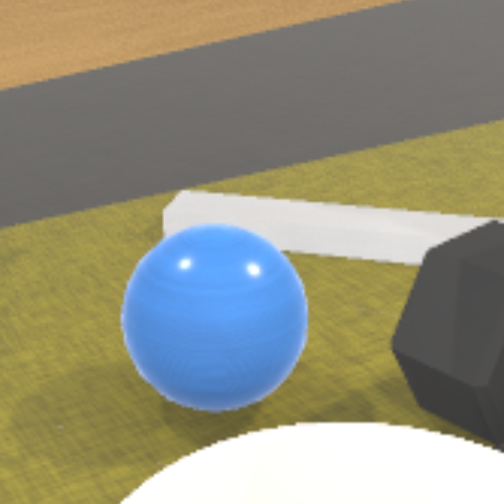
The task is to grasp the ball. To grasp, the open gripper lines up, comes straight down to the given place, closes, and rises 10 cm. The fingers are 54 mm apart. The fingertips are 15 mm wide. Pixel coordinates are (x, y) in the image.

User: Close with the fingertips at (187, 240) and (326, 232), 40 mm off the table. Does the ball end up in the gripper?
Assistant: No
